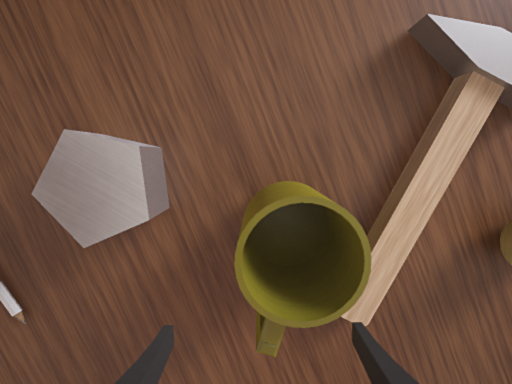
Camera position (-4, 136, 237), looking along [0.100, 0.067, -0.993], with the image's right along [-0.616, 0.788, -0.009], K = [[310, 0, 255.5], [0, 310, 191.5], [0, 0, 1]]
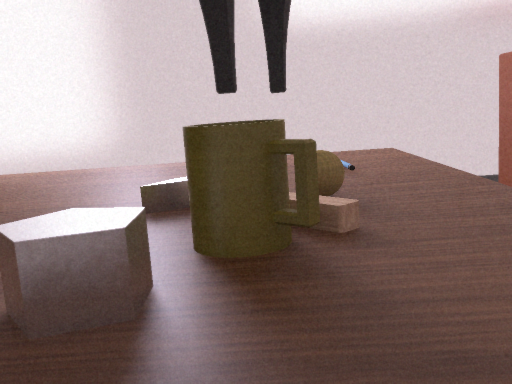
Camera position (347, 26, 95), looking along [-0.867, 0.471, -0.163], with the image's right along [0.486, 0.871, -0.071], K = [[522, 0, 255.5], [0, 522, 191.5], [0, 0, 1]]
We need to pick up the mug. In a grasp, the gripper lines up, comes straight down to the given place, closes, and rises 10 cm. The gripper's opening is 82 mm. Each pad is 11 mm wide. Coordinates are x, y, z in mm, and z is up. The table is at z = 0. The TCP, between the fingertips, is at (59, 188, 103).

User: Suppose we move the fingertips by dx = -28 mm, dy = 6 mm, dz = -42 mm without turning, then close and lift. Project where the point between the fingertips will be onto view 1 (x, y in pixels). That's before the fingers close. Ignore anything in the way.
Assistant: (298, 262)

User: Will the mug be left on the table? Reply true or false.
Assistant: false
